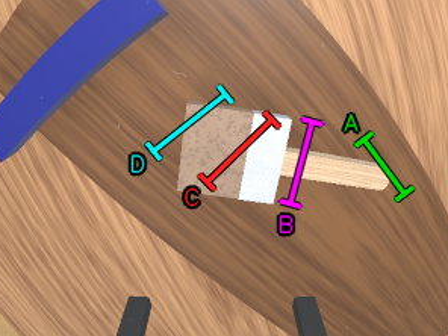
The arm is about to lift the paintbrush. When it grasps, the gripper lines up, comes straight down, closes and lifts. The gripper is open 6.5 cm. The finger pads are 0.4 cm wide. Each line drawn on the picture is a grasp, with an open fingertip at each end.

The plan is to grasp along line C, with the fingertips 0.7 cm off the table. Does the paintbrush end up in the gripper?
No.
